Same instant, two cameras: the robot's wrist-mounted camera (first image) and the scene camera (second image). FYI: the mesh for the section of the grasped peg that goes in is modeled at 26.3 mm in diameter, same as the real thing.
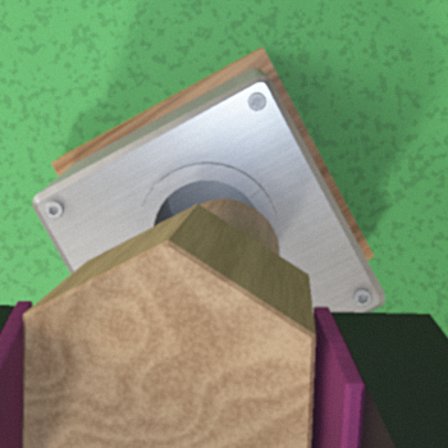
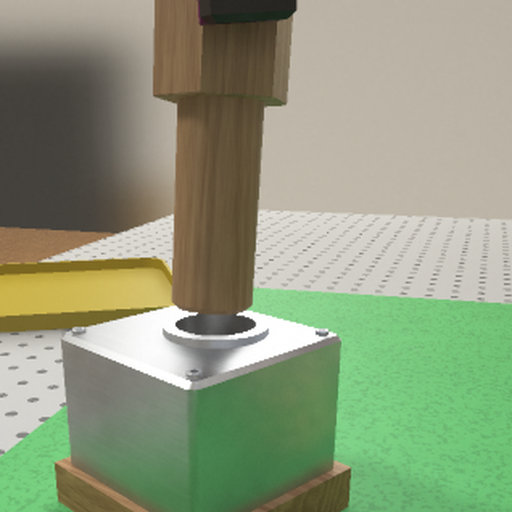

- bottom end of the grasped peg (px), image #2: x=211, y=308
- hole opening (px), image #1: x=207, y=234
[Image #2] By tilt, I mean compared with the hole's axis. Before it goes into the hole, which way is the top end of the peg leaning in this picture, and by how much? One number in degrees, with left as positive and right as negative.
-3°
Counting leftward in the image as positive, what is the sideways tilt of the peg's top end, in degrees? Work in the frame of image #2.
-3°
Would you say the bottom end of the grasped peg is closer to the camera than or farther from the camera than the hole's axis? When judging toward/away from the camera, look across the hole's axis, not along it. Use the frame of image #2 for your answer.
closer
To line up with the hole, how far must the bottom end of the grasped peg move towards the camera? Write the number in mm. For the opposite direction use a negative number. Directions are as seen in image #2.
-5
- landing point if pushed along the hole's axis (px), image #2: x=211, y=328
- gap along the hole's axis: 7 mm
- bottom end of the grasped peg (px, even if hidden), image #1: x=225, y=251
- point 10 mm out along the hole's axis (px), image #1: x=206, y=244
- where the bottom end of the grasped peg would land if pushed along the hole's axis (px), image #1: x=225, y=244
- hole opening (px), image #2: x=215, y=323
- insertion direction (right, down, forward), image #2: [0.01, 0.93, 0.36]
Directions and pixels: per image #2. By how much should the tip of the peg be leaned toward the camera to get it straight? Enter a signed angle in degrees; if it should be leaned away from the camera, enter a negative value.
-5°
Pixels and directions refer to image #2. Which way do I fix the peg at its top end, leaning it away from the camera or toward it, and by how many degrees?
Toward the camera, 5°
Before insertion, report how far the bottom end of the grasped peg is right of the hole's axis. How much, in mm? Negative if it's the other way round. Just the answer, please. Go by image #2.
-1
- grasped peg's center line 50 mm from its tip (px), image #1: x=202, y=308
